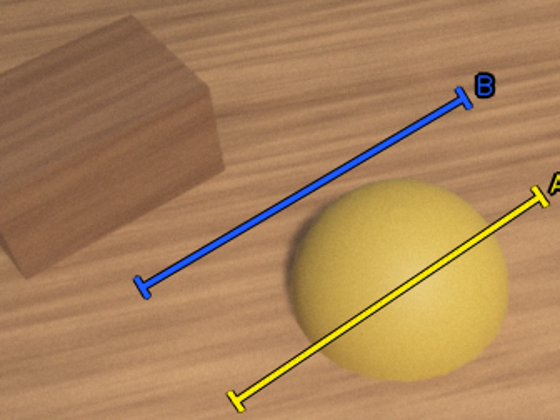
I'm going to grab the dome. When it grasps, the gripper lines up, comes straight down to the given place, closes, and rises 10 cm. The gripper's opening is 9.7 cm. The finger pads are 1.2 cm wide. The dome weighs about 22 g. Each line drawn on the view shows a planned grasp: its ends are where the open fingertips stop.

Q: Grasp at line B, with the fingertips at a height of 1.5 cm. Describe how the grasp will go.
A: The fingers miss it, and close on air.
